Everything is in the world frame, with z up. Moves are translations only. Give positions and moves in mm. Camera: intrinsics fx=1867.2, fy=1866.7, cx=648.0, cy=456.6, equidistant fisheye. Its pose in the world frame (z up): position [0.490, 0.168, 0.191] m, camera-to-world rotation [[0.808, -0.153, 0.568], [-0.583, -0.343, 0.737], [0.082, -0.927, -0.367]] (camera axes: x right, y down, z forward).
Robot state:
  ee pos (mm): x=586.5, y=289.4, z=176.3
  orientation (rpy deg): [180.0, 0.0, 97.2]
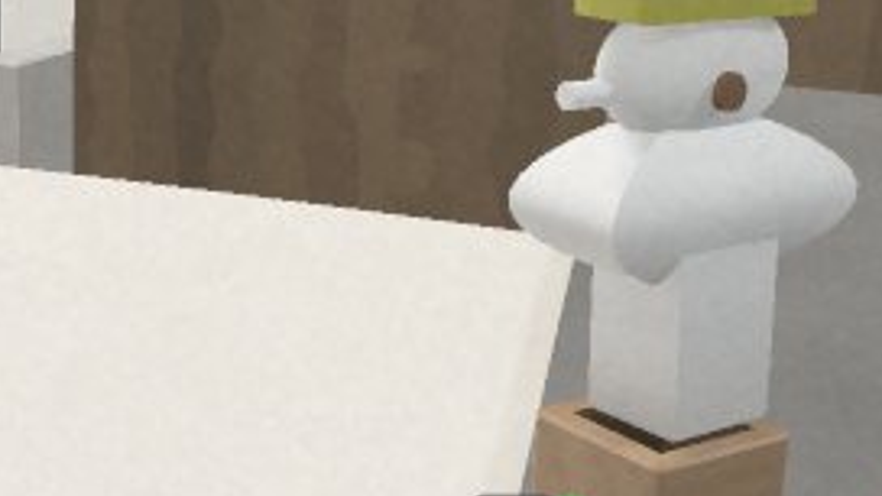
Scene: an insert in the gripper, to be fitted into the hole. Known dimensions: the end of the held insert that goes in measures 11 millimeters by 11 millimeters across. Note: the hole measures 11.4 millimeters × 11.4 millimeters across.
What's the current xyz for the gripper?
x=586.5, y=289.4, z=176.3
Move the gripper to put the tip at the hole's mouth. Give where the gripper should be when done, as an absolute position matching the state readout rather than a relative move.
x=584.9, y=289.2, z=175.9
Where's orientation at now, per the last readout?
[180.0, 0.0, 97.2]
